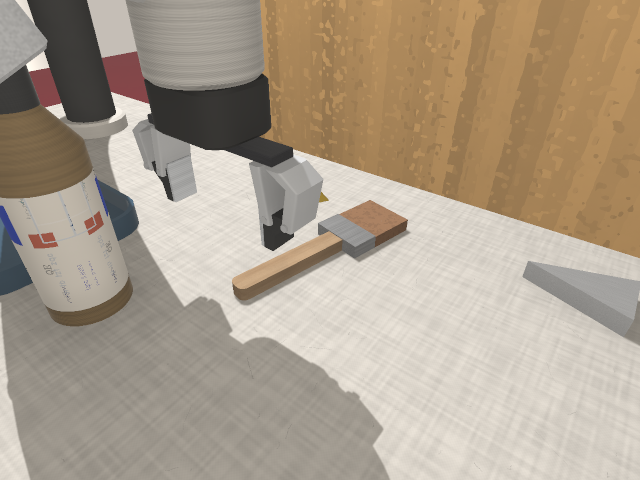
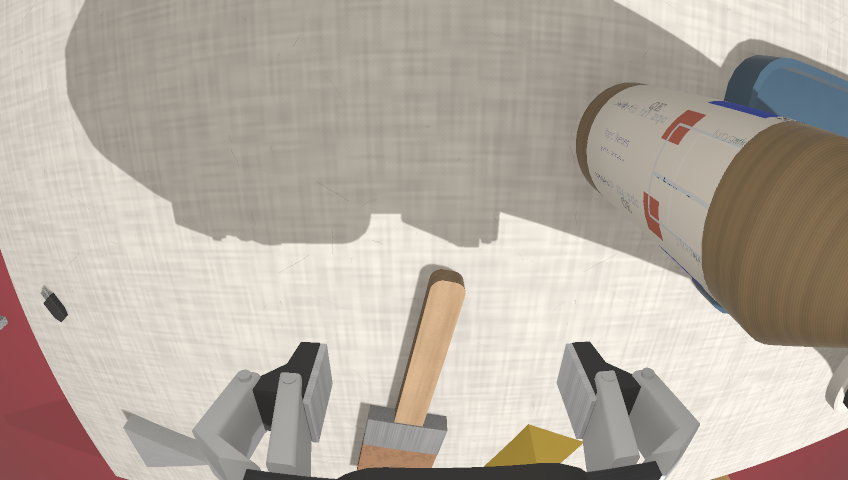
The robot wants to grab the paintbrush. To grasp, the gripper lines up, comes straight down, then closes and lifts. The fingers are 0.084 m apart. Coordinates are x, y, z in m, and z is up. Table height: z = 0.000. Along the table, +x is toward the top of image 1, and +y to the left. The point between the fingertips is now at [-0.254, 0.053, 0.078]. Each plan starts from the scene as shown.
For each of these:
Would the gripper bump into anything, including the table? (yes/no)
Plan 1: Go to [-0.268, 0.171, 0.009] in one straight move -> yes
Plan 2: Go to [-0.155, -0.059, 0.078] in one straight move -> no
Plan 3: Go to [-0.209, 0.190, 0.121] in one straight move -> yes
